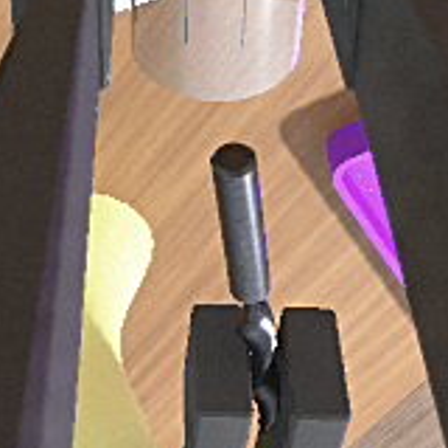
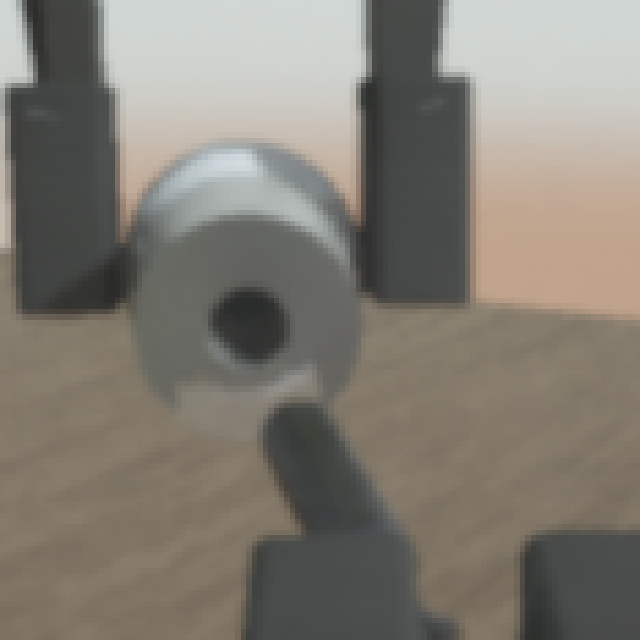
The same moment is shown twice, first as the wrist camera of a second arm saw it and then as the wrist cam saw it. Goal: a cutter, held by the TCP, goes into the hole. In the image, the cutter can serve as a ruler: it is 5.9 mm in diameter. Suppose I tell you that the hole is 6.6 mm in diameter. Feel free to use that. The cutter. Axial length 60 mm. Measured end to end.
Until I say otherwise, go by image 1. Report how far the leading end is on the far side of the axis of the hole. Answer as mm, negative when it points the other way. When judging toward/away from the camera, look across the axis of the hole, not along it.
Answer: 2
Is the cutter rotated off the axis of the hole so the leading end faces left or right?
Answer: left
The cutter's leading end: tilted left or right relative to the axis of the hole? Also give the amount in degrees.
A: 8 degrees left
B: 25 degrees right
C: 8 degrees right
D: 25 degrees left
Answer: A
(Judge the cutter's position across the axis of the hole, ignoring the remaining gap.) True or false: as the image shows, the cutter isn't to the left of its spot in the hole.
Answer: True
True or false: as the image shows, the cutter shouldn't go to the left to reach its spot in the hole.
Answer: False
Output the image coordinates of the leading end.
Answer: (233, 156)
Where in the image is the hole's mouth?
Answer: (214, 40)
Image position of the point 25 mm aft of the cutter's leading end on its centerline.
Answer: (249, 278)
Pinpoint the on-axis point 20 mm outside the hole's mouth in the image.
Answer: (209, 161)
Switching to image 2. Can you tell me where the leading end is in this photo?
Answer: (297, 435)
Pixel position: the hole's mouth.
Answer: (248, 329)
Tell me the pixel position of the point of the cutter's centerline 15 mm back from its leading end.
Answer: (336, 504)
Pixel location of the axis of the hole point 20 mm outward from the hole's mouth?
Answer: (253, 403)
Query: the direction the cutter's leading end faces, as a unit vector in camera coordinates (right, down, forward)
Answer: [-0.20, -0.41, 0.89]
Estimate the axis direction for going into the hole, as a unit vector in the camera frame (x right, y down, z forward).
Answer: [-0.07, -0.43, 0.90]
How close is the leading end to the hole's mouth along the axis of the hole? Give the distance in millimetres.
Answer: 21 mm
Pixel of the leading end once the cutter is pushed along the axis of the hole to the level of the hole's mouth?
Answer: (286, 352)
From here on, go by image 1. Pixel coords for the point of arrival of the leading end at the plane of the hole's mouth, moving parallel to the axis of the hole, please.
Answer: (241, 28)
